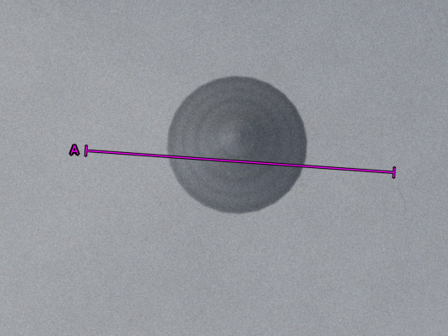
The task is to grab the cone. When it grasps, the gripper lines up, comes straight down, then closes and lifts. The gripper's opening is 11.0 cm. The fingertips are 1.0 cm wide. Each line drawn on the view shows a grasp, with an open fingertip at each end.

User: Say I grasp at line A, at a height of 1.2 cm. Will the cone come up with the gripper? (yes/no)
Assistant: no
